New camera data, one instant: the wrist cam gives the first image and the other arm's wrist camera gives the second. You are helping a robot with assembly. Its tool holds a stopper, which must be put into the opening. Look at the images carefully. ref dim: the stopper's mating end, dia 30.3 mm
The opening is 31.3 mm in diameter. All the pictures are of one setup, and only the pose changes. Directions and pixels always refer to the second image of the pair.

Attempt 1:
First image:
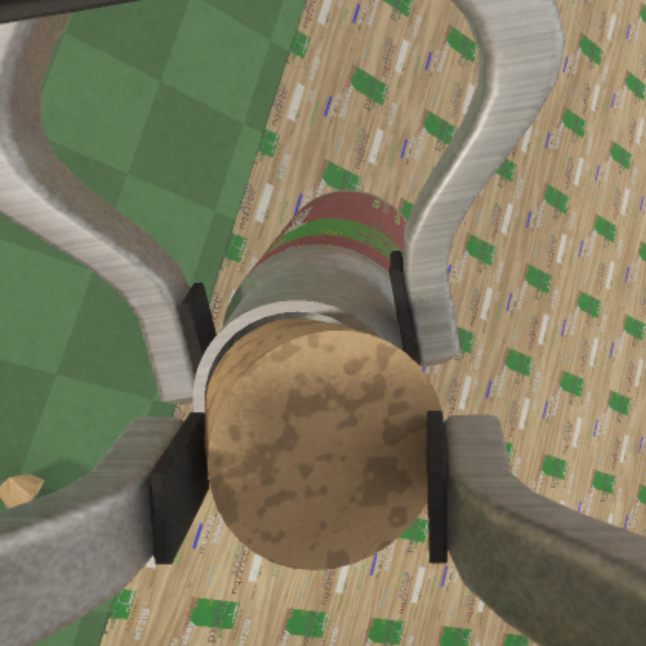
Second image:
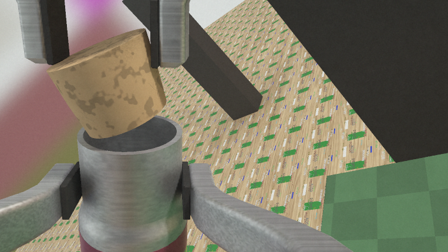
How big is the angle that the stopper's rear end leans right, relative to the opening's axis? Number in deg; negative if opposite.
-21.1
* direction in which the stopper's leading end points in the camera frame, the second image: [0.36, 0.88, 0.31]
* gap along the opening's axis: 6.7 mm

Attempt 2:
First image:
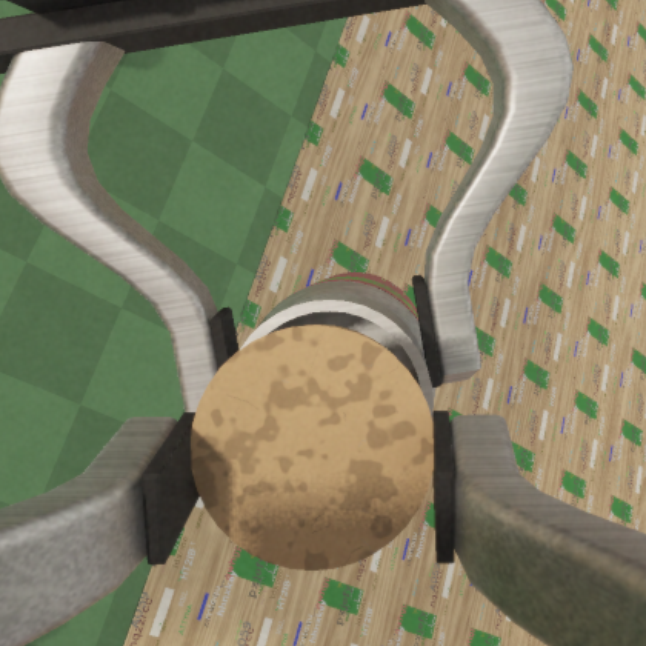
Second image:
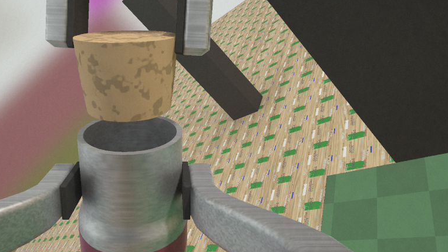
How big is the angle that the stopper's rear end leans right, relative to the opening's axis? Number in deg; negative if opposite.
-0.5
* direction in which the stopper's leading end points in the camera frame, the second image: [0.01, 0.96, 0.29]
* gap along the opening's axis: 8.7 mm

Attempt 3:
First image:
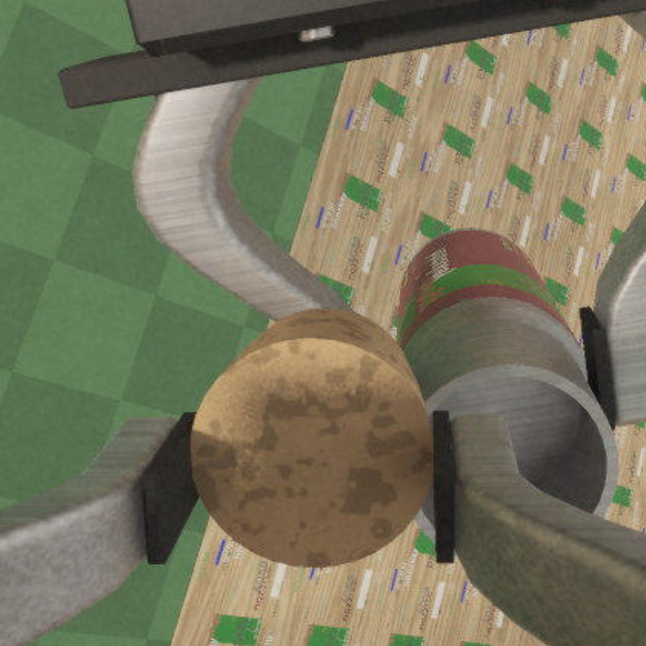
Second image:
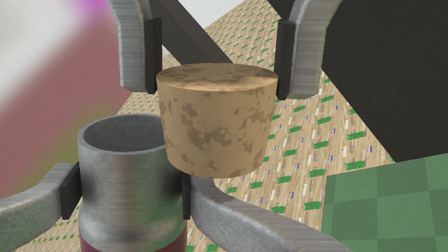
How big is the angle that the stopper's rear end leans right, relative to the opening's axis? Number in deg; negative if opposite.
-1.3
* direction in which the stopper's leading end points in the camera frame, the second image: [0.02, 0.96, 0.29]
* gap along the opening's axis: 0.5 mm
